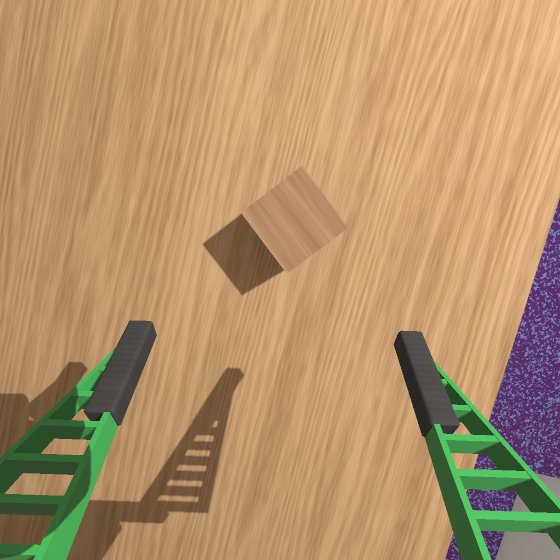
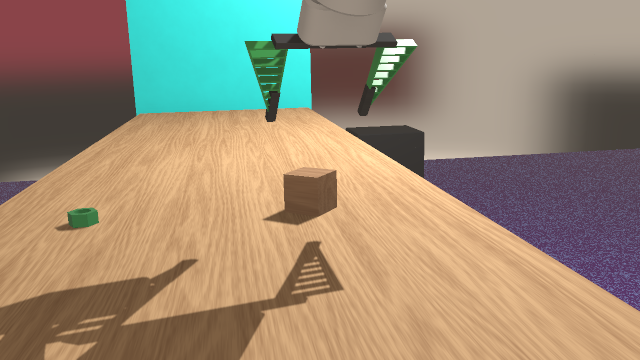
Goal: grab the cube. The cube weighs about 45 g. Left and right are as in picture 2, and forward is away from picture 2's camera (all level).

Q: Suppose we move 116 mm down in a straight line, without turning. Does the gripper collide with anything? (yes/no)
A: yes
